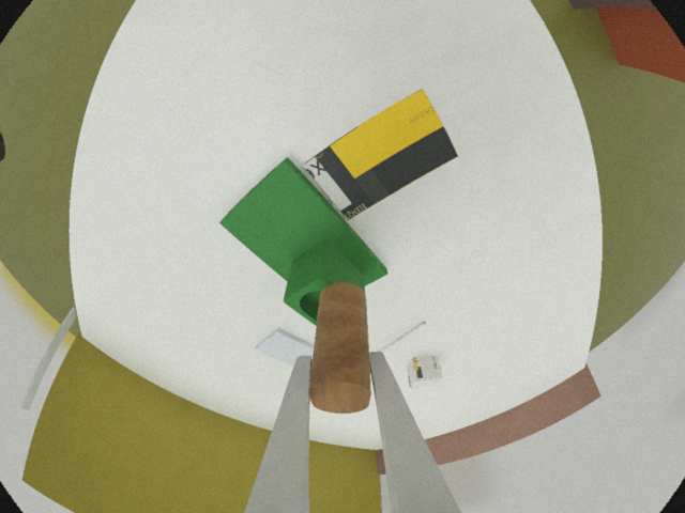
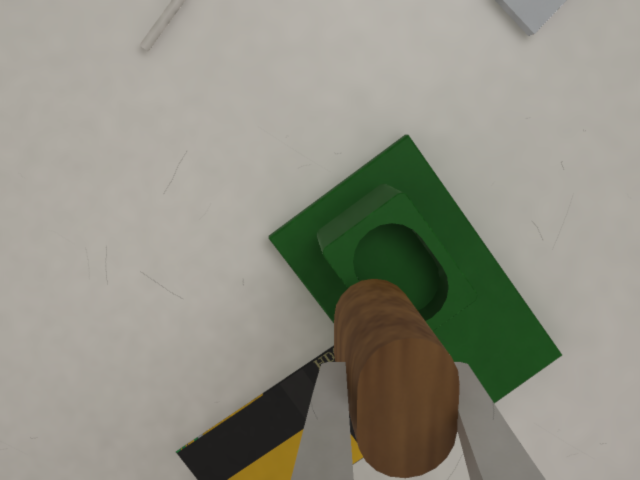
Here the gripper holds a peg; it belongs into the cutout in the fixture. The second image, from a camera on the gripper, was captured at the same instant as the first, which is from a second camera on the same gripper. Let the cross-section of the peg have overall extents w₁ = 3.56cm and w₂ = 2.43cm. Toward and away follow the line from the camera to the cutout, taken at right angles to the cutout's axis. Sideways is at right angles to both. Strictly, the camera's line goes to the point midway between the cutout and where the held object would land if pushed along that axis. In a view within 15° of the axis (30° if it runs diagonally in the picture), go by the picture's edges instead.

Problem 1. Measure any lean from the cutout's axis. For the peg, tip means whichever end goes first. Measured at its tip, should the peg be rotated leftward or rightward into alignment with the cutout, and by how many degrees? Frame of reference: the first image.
Leftward, 2°
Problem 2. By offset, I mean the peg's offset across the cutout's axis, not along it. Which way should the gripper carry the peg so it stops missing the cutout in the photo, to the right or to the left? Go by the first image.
It should carry it to the left.
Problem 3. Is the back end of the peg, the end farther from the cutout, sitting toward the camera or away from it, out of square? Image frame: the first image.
Toward the camera
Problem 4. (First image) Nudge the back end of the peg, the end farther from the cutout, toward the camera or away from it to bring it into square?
Away from it
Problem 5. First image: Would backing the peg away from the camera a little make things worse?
No
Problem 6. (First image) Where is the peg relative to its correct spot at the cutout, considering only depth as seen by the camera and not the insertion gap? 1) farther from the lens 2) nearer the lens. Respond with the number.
2
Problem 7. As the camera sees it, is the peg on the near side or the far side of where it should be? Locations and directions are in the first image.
the near side
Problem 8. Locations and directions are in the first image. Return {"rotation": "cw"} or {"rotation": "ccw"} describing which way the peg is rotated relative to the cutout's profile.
{"rotation": "cw"}
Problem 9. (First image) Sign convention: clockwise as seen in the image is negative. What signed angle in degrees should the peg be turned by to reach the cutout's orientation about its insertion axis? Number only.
36
